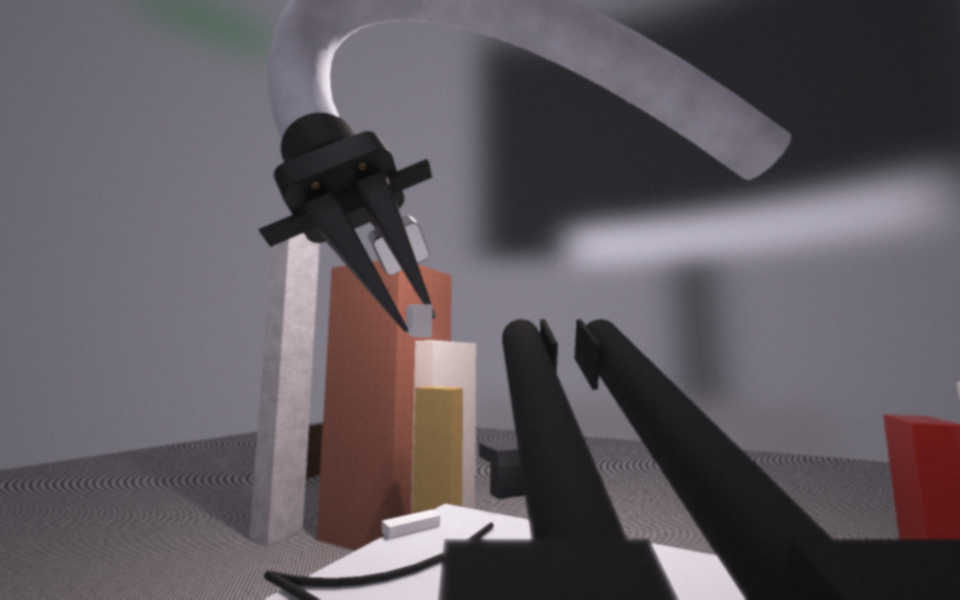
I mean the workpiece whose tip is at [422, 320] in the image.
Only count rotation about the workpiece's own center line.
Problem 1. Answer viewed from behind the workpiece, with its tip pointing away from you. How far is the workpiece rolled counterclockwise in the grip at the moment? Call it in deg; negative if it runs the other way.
29
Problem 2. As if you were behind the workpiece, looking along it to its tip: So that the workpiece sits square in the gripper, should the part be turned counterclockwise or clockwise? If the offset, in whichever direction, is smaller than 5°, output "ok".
clockwise
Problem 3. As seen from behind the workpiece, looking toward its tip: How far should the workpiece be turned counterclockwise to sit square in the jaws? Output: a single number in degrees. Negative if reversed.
-29
